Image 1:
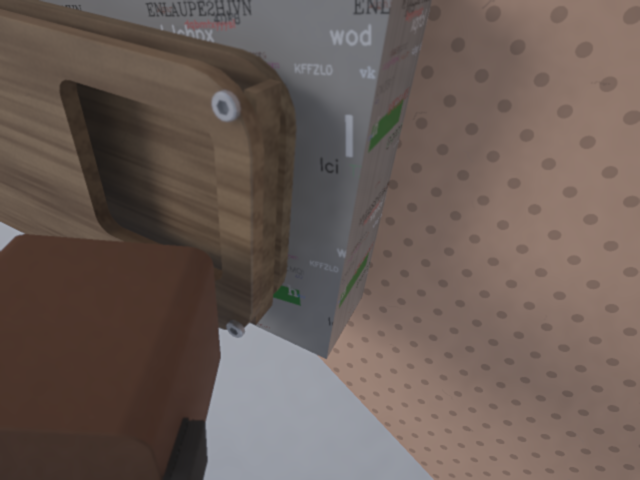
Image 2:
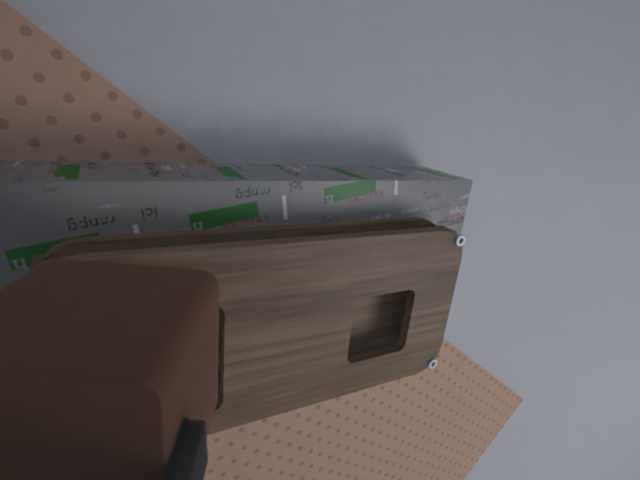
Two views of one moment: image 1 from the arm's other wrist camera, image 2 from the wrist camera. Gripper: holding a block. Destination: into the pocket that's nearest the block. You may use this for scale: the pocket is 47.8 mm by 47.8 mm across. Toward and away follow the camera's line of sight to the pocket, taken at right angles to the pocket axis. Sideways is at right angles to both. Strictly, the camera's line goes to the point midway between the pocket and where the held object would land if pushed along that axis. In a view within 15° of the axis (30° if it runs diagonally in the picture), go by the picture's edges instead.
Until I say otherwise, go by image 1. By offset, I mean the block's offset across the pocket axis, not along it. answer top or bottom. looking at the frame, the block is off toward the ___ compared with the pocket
bottom

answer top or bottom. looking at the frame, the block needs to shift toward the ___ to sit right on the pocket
top

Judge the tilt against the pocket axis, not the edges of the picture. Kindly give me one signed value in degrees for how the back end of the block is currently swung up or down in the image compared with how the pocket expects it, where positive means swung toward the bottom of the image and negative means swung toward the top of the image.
+18°

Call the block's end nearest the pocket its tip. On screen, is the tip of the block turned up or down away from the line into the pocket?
up

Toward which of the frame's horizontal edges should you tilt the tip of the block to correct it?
Toward the bottom edge

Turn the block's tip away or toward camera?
toward

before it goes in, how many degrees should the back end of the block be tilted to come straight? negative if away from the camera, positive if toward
-19°

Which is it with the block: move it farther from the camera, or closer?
Move it closer to the camera, 14 mm.
